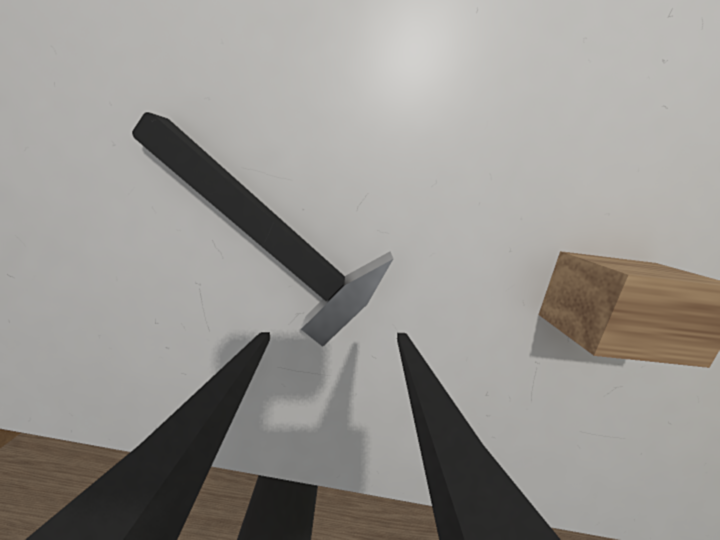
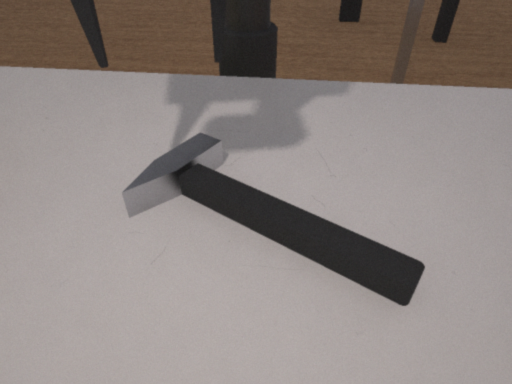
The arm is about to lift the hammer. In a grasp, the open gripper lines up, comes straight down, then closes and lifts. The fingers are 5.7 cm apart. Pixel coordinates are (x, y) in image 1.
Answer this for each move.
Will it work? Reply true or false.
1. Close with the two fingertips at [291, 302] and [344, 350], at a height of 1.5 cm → true
